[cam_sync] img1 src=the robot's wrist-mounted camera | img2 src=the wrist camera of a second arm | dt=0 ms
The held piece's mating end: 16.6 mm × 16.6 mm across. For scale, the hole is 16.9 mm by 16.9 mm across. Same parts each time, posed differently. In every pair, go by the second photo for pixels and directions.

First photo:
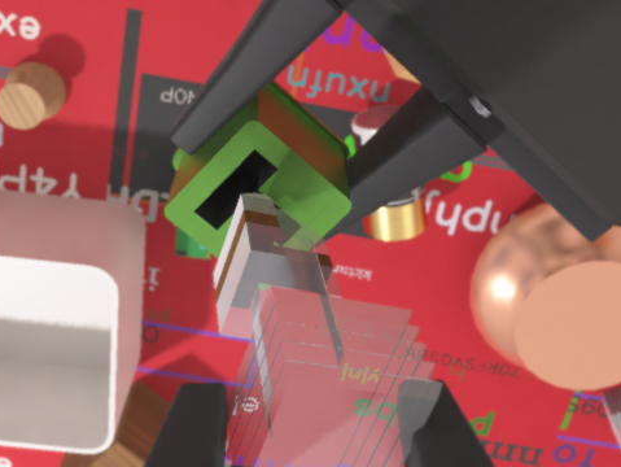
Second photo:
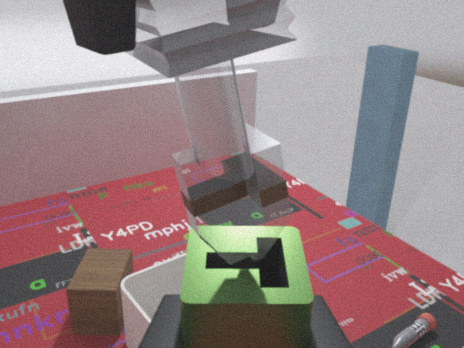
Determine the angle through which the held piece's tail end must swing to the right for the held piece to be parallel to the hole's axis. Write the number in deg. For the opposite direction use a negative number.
+11.2

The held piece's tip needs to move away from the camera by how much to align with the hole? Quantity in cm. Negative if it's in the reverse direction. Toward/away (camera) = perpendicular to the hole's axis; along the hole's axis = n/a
+0.17

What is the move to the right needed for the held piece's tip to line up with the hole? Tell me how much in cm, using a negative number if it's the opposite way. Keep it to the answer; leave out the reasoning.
+0.07

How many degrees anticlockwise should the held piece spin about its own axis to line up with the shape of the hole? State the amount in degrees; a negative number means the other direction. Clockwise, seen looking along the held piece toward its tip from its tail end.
-25.1
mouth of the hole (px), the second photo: (245, 260)
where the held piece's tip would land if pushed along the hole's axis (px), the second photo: (242, 265)

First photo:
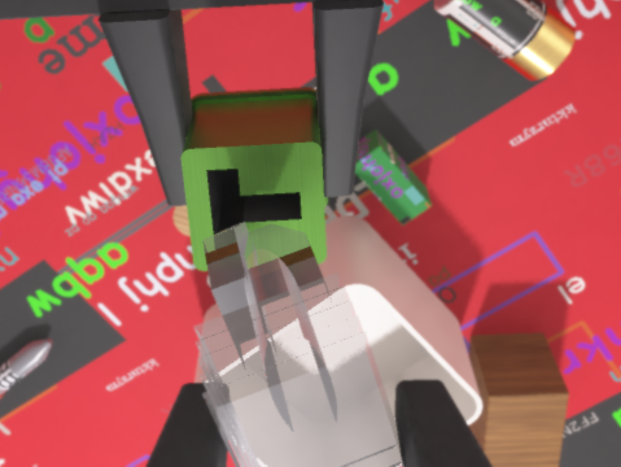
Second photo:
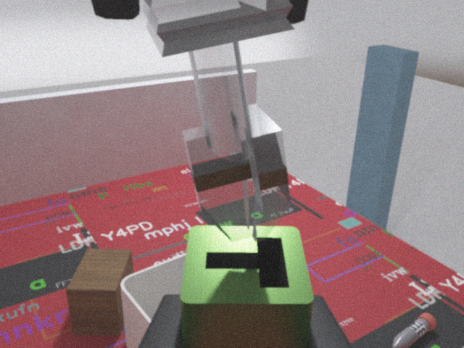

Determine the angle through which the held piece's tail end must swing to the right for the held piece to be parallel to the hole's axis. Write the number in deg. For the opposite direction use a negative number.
+9.8

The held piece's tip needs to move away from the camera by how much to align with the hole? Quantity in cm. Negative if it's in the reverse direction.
-0.33

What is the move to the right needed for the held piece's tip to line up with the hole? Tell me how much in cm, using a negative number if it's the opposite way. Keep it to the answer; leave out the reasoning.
+0.01

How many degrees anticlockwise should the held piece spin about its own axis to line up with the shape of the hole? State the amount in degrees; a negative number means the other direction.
-13.9
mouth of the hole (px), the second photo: (245, 260)
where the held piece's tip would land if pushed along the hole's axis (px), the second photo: (245, 250)

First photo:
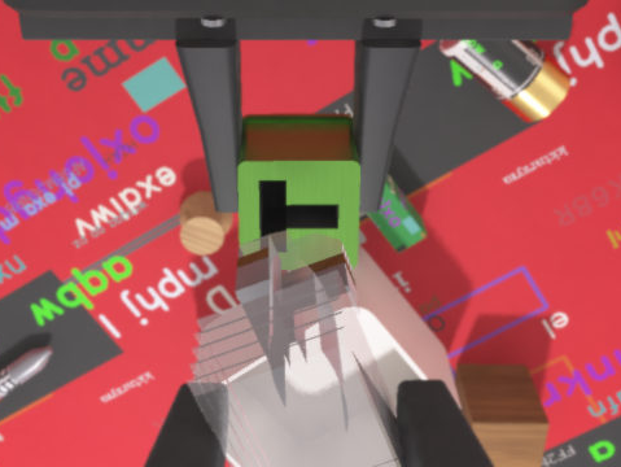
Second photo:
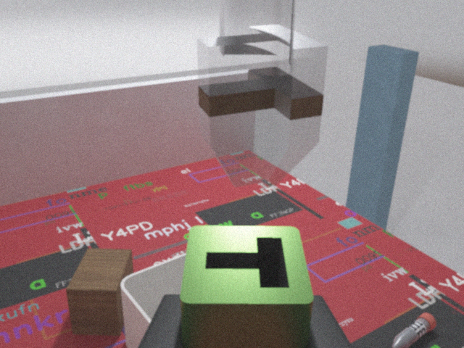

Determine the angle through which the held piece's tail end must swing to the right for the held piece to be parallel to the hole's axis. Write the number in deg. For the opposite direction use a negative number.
+0.6

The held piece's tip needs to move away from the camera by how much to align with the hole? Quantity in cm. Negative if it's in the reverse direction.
+0.52

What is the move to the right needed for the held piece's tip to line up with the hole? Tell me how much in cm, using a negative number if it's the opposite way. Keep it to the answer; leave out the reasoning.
-0.05

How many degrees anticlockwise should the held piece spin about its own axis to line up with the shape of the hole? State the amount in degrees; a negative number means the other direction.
-21.1
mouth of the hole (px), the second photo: (245, 260)
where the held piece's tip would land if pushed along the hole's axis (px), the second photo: (247, 276)

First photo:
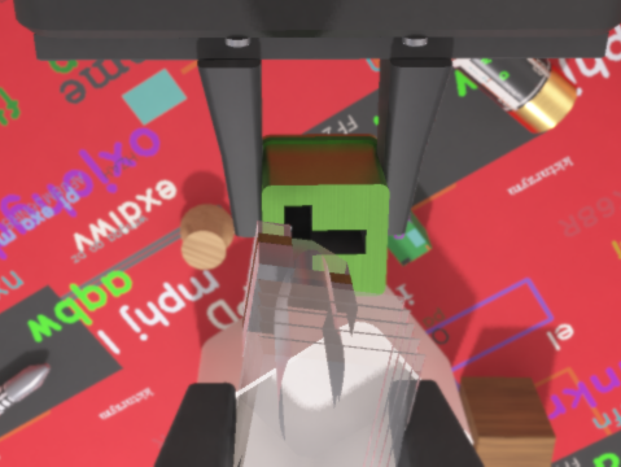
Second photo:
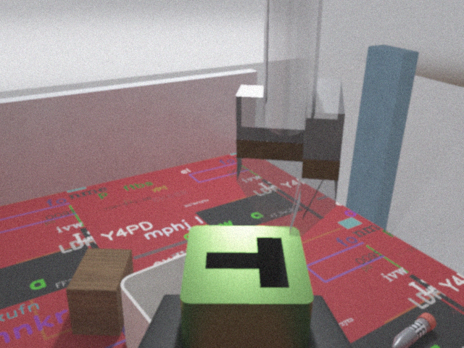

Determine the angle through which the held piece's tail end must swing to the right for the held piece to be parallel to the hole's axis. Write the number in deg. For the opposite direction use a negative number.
+1.4

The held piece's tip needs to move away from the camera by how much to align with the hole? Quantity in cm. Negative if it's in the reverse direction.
+0.63

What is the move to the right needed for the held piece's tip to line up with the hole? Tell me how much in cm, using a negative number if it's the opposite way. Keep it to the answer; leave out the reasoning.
-0.72

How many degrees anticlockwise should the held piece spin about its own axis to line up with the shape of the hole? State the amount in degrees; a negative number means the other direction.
+9.8
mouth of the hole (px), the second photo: (245, 260)
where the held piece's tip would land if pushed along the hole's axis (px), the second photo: (279, 282)

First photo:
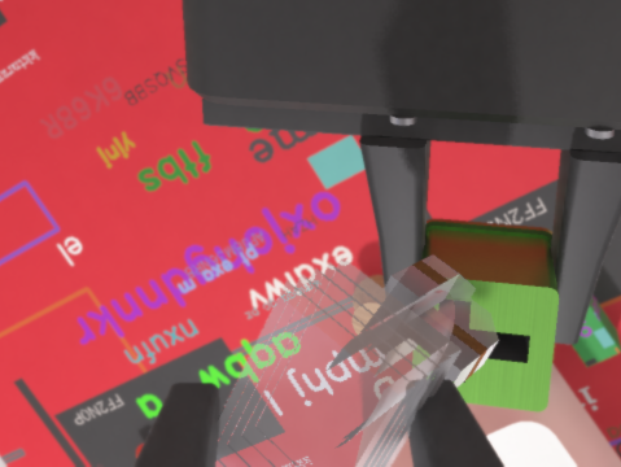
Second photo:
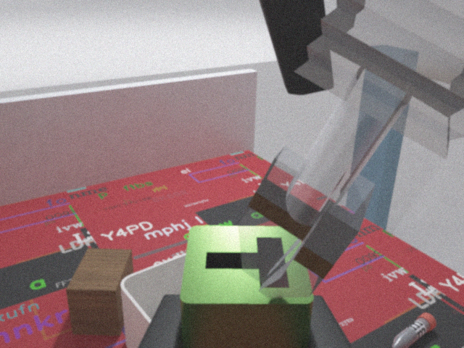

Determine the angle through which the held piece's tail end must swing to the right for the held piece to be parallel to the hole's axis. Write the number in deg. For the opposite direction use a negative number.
-22.0

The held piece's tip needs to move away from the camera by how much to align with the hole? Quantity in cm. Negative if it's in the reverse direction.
+0.89

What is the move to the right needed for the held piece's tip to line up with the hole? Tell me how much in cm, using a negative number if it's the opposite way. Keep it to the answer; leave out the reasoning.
-0.29

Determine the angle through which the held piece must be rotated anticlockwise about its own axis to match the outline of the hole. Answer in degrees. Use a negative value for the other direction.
+23.9
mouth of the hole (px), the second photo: (245, 260)
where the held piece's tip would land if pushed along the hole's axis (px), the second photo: (258, 289)

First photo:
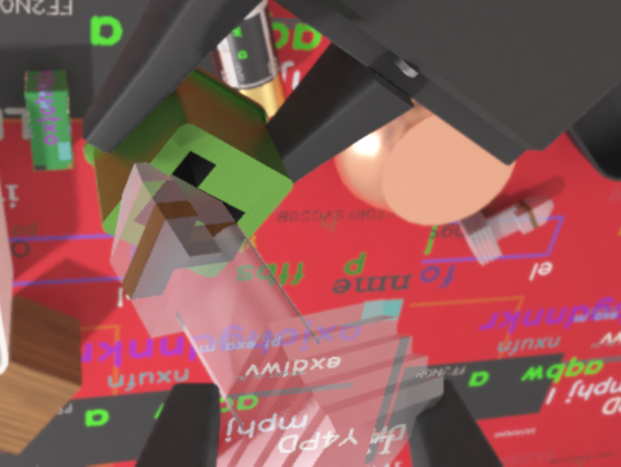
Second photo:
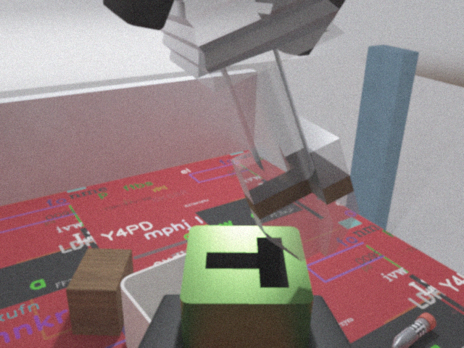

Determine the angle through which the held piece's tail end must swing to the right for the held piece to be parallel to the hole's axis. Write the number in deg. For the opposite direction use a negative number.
+20.1

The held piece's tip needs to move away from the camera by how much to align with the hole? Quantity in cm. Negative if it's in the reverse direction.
+0.04

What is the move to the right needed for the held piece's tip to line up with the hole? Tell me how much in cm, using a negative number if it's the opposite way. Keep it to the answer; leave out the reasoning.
-1.39

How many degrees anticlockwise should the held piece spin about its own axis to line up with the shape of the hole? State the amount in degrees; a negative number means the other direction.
-19.1
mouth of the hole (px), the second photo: (245, 260)
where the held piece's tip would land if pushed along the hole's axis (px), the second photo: (311, 267)
